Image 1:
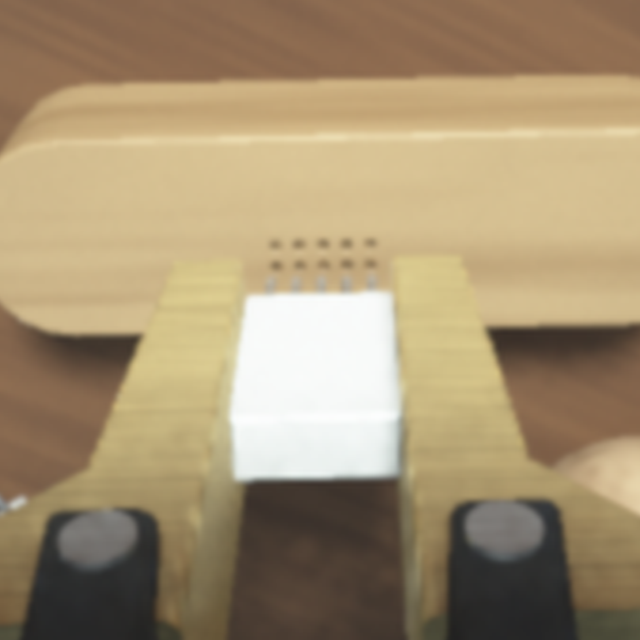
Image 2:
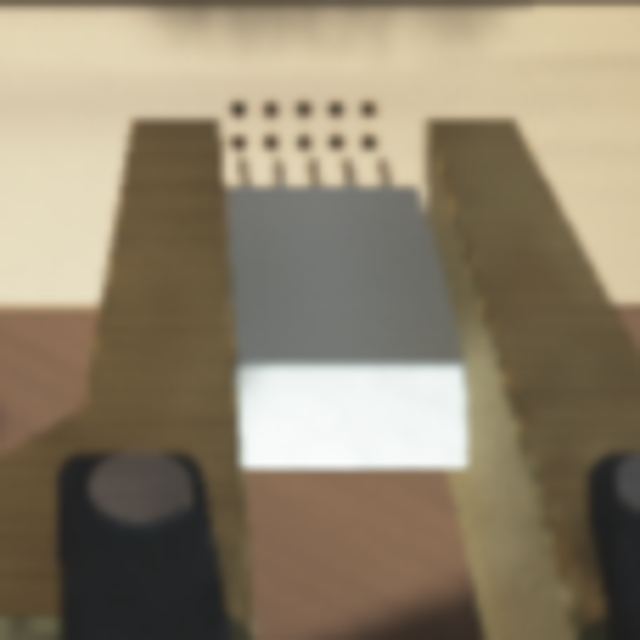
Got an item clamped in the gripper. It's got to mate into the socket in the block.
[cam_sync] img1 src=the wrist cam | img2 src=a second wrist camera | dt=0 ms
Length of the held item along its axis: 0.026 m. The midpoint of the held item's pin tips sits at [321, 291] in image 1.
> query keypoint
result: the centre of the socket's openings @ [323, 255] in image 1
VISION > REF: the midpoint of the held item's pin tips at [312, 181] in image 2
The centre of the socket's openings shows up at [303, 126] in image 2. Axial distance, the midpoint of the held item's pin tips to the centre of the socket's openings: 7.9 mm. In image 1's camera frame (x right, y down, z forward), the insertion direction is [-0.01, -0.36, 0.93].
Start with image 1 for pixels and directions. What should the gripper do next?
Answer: It's lined up and straight, so guide it straight in.
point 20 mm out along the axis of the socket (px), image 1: [319, 357]
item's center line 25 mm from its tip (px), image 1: [316, 443]
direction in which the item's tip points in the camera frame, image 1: [-0.02, -0.36, 0.93]
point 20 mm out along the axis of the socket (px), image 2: [328, 276]
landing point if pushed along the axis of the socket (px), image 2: [303, 127]
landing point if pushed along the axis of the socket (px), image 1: [323, 254]
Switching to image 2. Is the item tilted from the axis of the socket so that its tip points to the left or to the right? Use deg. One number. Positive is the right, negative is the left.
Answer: +0.2
